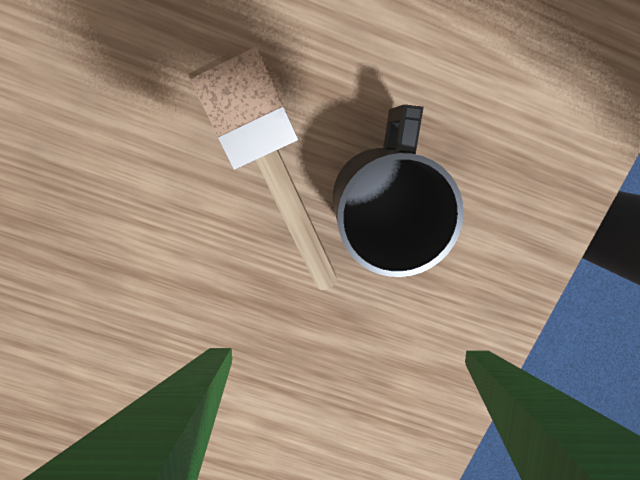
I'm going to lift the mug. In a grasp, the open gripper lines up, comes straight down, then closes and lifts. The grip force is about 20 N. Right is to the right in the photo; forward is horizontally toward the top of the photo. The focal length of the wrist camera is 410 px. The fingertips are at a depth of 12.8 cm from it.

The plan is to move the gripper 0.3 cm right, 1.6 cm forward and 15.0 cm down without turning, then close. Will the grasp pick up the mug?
Yes
